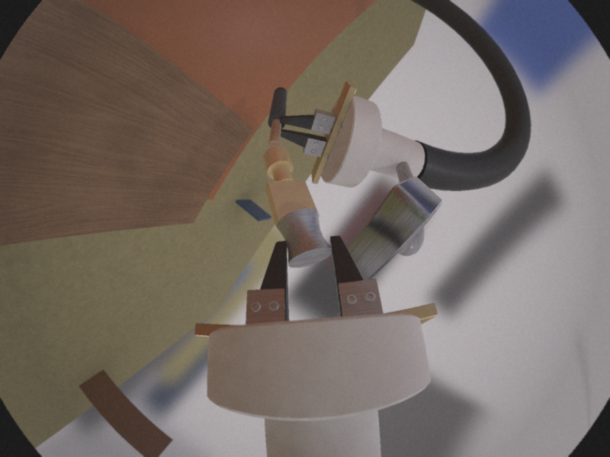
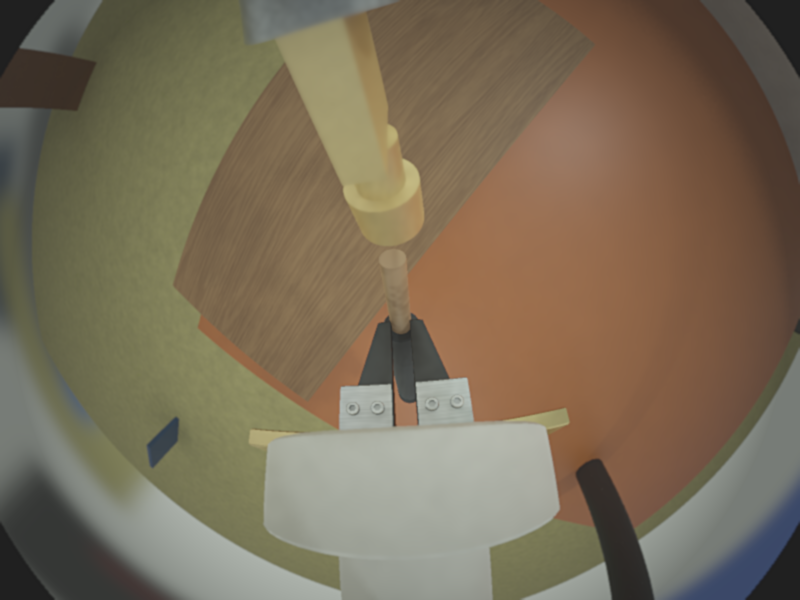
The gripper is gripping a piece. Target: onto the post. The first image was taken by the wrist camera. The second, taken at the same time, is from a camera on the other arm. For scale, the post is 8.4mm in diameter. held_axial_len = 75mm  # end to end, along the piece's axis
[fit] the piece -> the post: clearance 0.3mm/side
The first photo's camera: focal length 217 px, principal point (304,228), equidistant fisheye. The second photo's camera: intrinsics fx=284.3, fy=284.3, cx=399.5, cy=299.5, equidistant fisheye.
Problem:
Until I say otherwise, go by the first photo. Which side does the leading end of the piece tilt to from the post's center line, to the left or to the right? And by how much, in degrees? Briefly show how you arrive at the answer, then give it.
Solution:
Leading end at (275,155)
50 mm back along its center line: (296,216)
If it were straight, that would be at (271,211)
The difference has a component of 25.9 px to the right
At about 1.88 px/mm, that's 25.9 / 1.88 = 13.8 mm
Its tail end leans asin(13.8 / 50) = 16° that way, so its leading end points to the left
Answer: Left, 16°

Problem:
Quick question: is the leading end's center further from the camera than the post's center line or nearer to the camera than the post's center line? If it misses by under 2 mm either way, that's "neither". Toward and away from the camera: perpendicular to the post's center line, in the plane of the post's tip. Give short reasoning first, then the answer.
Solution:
The first photo: leading end at (275,155), post at (274,144)
The second photo: leading end at (391,218), post at (392,258)
Let g be the gap along the axis, d the offset away from the first photo's camera, and s the offset to the right in the first photo
s ≈ 1.4 mm
In the first photo it looks 7.4 mm out along the axis: 0.52 g + 0.85 d - 0.01 s = 7.4
In the second photo it looks 10.4 mm out along the axis: 0.71 g - 0.02 d - 0.7 s = 10.4
Solving: g = 16.0 mm, d = -1.1 mm
Answer: neither

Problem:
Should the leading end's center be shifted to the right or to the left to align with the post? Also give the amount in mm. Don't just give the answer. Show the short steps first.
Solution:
Leading end at (275,155), post at (274,144)
Gap along the axis ≈ 16.0 mm
Pushed straight on, it lands at (276,143)
Its miss has a component of 1.9 px to the right
Scale that way ≈ 1.36 px/mm
Offset = 1.9 / 1.36 = 1.4 mm
Answer: Left, 1.4 mm

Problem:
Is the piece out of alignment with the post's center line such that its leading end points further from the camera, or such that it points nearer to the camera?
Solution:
Nearer

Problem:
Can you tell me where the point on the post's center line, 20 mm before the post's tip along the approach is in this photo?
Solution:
(272,160)

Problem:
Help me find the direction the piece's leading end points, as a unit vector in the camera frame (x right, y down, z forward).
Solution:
[-0.31, -0.85, 0.43]

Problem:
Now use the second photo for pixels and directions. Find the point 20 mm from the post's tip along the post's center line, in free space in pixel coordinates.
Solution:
(385,203)

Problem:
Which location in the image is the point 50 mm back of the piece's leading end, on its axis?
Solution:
(332,26)

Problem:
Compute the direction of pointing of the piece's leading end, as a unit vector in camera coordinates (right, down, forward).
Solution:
[0.14, 0.33, 0.93]

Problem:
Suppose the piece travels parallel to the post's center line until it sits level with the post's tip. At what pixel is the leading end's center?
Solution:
(396,261)
